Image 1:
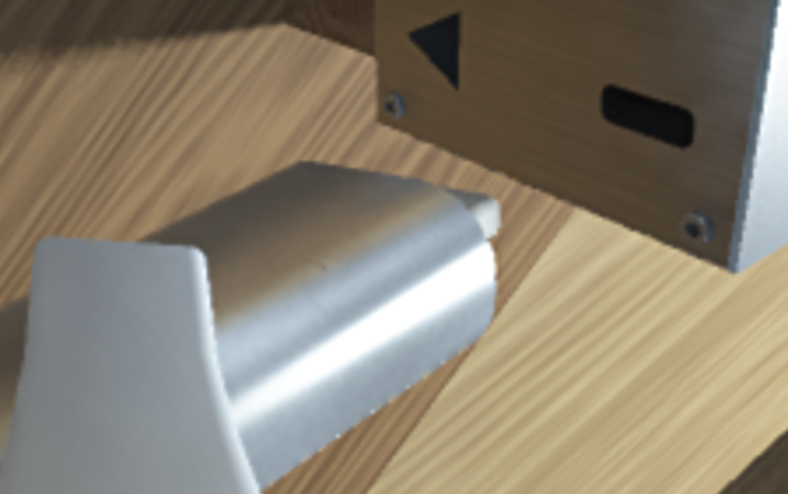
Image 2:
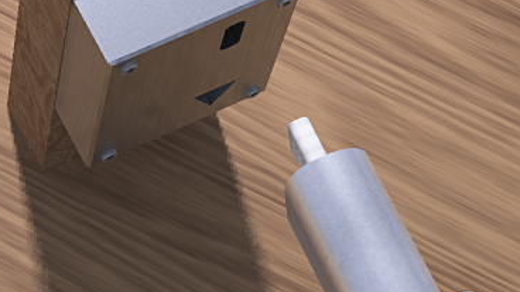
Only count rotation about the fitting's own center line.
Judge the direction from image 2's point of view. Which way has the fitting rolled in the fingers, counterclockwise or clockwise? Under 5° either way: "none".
counterclockwise

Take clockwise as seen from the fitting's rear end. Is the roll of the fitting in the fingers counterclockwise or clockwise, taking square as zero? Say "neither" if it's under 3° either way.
counterclockwise

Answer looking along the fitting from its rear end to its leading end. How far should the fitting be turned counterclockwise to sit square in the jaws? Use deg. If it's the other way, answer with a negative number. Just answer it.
-17

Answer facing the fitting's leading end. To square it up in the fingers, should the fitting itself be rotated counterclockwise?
yes
